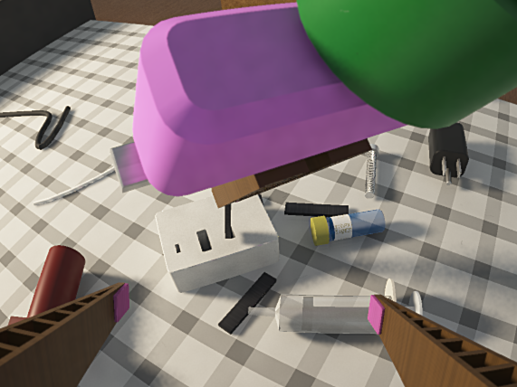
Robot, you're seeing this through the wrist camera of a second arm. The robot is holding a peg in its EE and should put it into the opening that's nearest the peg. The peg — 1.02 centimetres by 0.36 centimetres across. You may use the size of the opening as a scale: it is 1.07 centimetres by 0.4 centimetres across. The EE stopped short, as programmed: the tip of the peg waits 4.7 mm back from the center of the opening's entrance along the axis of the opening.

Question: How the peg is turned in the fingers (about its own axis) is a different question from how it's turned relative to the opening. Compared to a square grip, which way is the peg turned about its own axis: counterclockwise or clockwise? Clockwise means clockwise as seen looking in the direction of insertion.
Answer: Clockwise
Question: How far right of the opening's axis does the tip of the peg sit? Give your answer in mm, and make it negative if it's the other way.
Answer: -1.9
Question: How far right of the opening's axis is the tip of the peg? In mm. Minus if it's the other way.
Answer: -1.9
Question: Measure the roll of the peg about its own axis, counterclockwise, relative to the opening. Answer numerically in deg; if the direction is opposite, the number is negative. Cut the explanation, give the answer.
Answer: -14
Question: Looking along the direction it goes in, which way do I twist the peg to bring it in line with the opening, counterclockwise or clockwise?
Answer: Twist it 14° counterclockwise.
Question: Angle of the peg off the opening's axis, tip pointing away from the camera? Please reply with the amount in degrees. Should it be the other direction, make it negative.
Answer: -1
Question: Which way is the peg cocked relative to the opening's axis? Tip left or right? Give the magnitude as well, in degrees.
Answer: Left, 8 degrees
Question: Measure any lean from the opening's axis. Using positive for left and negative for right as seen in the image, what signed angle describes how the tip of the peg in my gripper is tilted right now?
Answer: 8°
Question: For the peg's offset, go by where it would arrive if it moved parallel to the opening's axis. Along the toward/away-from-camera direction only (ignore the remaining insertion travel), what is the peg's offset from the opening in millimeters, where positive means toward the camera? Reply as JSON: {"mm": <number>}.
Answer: {"mm": 3.6}
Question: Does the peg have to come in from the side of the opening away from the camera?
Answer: No
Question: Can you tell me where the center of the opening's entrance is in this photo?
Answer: (230, 232)
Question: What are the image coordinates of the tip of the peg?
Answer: (227, 232)
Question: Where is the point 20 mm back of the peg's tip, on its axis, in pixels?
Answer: (227, 211)
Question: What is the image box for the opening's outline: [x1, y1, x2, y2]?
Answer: [225, 225, 235, 239]
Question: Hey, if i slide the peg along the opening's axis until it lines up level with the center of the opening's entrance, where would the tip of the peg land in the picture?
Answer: (228, 237)
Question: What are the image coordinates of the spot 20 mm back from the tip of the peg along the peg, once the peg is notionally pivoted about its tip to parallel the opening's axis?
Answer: (223, 212)
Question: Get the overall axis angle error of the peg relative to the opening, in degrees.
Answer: 8 degrees
